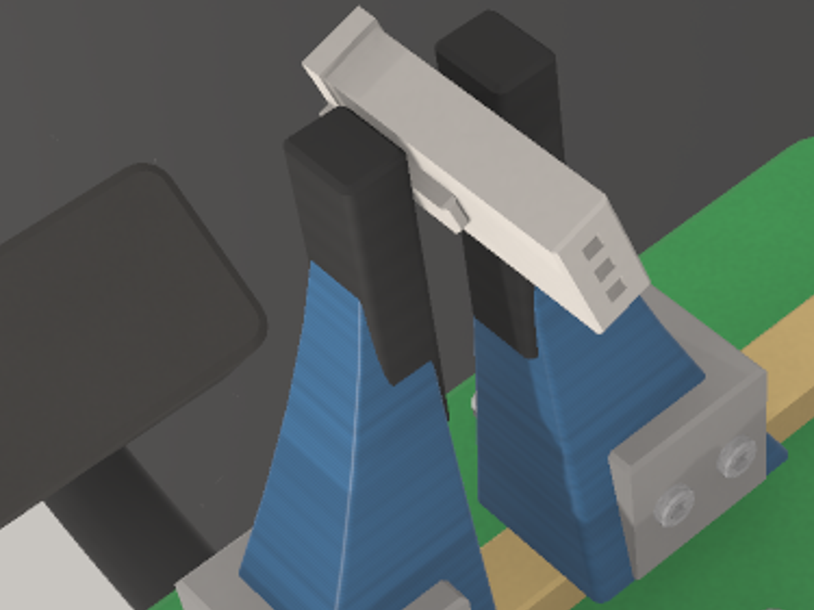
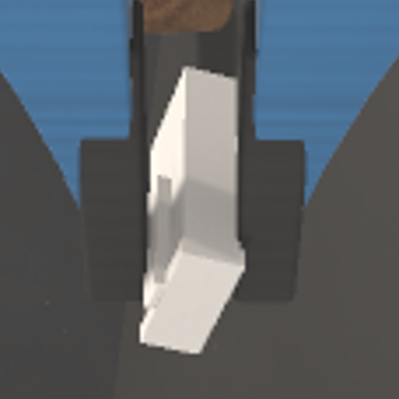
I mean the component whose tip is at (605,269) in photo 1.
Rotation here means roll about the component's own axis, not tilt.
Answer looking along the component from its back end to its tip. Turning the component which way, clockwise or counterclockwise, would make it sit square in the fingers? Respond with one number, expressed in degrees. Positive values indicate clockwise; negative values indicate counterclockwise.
-18

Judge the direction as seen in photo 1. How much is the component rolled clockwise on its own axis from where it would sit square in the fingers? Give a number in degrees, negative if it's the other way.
-18

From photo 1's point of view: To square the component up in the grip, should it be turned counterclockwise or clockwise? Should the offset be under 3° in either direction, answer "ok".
Clockwise

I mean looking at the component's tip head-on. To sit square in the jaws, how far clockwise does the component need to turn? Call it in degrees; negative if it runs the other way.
18
